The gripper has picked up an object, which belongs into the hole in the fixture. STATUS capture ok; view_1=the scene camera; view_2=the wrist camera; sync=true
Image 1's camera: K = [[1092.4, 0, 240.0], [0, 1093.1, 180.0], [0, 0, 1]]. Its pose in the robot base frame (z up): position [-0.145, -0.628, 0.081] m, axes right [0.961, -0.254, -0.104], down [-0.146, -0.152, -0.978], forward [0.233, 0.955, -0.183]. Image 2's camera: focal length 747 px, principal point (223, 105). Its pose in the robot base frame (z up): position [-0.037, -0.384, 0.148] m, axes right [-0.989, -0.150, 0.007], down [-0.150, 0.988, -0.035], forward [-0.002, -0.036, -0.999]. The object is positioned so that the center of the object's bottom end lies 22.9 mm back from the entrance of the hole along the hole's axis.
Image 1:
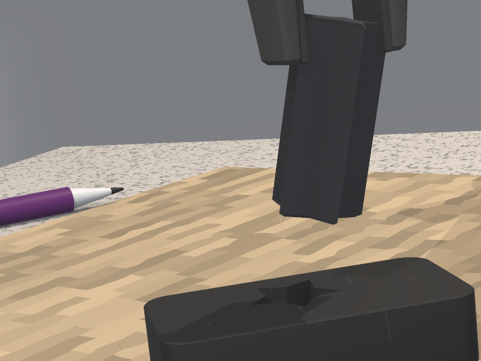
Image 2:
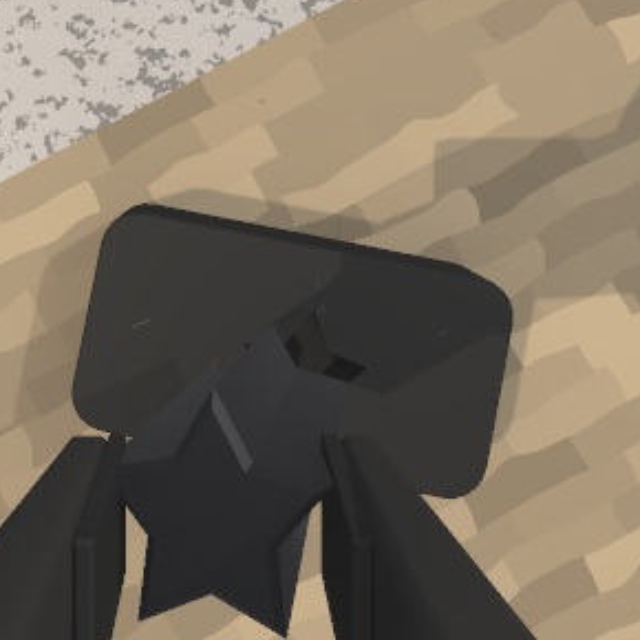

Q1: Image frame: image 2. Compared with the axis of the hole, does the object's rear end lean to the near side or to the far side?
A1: Near side

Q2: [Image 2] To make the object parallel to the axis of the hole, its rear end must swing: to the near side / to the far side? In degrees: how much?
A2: 9° to the far side

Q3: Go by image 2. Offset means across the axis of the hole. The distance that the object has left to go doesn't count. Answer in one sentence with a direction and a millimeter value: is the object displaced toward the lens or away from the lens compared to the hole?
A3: It is displaced 4.9 mm toward the lens.

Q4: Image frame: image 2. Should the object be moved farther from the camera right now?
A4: Yes

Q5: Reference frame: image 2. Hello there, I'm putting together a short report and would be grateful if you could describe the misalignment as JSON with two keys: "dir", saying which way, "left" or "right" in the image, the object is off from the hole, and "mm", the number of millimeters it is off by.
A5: {"dir": "left", "mm": 6.6}

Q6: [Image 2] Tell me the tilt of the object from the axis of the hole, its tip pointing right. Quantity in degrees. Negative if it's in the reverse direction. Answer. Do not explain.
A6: 9

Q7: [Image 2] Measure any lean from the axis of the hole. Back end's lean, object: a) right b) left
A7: b

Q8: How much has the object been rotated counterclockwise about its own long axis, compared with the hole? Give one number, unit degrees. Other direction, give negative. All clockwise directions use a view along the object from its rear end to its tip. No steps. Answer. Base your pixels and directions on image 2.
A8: 11

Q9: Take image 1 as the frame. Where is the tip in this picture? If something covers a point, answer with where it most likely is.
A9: (313, 213)

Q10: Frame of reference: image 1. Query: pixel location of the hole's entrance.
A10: (292, 293)

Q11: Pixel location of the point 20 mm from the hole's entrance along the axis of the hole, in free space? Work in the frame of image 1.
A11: (286, 226)

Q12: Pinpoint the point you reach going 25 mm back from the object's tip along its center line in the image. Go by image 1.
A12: (325, 127)

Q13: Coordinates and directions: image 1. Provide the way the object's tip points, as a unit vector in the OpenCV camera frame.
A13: [-0.12, 0.97, 0.21]

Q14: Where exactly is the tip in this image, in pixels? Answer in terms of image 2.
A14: (272, 401)

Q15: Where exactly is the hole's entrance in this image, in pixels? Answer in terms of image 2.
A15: (301, 376)

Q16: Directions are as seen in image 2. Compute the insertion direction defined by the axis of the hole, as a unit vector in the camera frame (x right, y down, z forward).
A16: [-0.01, 0.03, 1.00]

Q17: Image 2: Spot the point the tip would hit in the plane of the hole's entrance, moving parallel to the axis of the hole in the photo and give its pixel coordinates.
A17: (264, 362)

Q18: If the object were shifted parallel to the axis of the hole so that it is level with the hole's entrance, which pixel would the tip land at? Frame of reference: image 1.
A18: (321, 290)

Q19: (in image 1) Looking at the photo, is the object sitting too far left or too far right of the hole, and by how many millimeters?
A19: Too far right, 8.2 mm

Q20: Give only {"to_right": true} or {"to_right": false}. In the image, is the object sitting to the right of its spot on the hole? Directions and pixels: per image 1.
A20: {"to_right": true}

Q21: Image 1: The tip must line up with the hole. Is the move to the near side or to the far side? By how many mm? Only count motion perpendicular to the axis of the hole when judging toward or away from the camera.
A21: 0.6 mm to the near side

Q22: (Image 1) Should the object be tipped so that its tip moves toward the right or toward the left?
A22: Its tip should move toward the right.

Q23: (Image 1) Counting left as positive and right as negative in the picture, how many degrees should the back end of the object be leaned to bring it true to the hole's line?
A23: 13°
